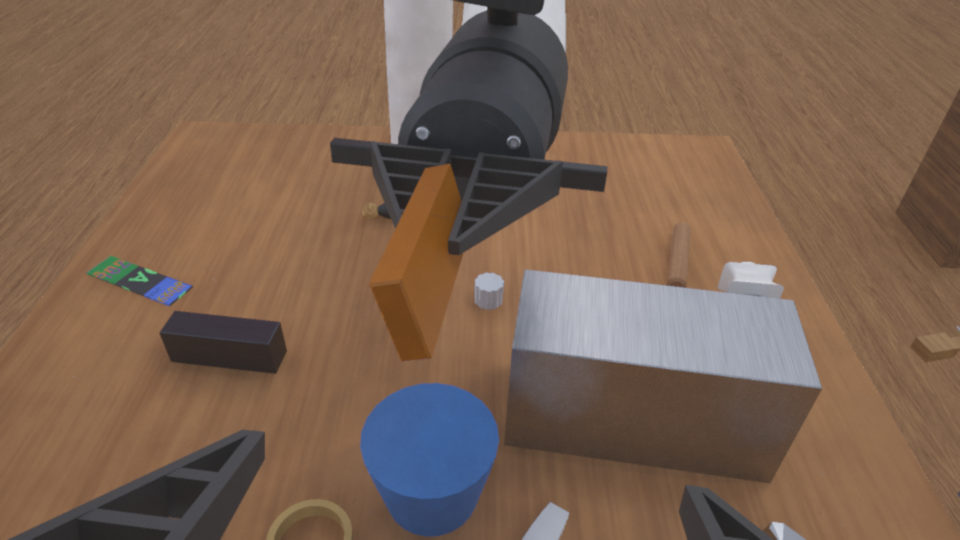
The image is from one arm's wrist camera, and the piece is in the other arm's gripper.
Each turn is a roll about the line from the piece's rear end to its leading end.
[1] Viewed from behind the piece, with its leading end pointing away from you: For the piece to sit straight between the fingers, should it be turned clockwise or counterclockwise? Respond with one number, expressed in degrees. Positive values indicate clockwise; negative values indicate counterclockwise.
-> -17

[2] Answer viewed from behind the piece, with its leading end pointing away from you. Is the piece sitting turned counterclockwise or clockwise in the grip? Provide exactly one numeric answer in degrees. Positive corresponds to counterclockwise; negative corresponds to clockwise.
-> -17

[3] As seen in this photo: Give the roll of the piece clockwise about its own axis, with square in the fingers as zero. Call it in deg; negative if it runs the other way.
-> -17
